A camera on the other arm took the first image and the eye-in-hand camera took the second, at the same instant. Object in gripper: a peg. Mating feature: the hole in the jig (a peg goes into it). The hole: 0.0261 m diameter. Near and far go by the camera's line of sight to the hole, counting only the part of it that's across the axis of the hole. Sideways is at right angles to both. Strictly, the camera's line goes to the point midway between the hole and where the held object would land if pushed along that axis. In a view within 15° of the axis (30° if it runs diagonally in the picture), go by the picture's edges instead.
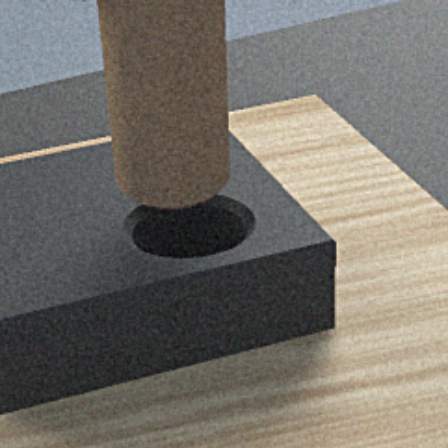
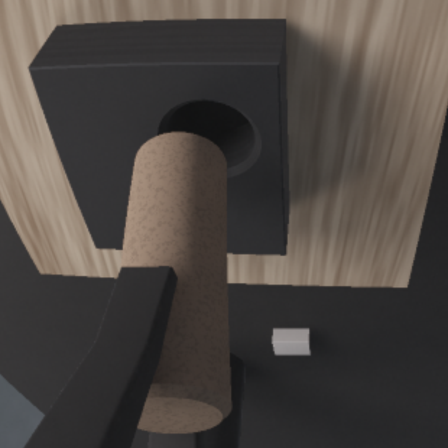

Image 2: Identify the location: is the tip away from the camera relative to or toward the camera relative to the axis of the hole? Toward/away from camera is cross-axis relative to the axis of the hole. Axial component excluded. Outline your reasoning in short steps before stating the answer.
Image 2: tip at (181, 161), hole at (209, 141)
Image 1: tip at (173, 181), hole at (189, 224)
Let g be the gap along the axis, d the offset away from image 2's camera, and s the offset to the right in image 2
s ≈ -6.3 mm
In image 2 it looks 7.2 mm out along the axis: 0.68 g + 0.73 d + 0.02 s = 7.2
In image 1 it looks -2.9 mm across the axis (right is positive): -1.0 d + 0.01 s = -2.9
Solving: g = 7.7 mm, d = 2.8 mm
=> Away
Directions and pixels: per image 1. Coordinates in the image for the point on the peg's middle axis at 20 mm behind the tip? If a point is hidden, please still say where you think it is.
(167, 101)
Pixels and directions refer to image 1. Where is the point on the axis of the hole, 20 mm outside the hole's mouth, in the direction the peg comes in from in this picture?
(183, 141)
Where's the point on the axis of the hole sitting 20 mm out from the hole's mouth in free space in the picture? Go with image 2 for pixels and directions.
(197, 192)
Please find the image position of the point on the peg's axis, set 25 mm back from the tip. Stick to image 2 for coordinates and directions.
(176, 232)
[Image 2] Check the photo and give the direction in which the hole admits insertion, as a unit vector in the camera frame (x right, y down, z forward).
[-0.01, -0.75, 0.66]
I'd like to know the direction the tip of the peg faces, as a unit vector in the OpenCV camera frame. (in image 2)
[-0.13, -0.77, 0.63]
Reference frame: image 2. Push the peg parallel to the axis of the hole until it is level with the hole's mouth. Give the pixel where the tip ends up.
(186, 143)
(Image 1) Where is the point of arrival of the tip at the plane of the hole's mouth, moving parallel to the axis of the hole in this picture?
(175, 211)
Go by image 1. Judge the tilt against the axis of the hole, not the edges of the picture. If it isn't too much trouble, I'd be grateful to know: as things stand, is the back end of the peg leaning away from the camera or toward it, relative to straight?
Toward
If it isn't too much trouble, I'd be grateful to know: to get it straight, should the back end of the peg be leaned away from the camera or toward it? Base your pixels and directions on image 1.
Away
